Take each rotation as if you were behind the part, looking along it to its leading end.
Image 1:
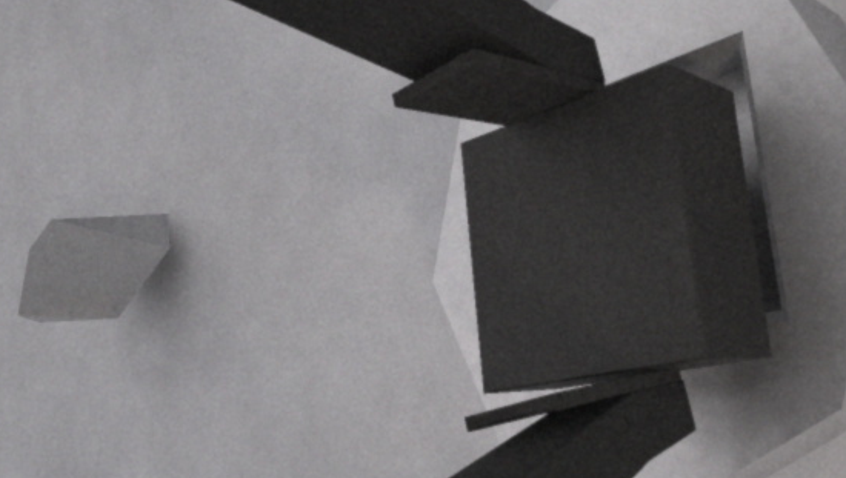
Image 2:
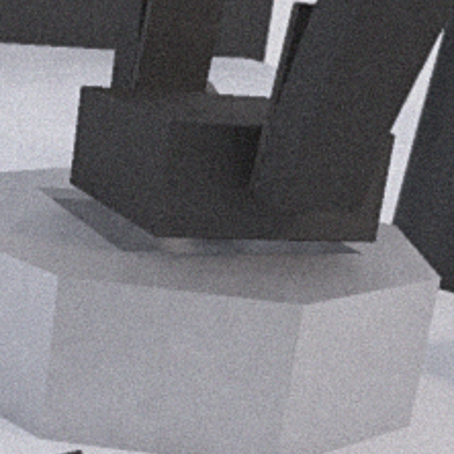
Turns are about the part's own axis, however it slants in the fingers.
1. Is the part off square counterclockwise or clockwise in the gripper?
Clockwise
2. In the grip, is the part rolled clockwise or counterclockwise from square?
Clockwise
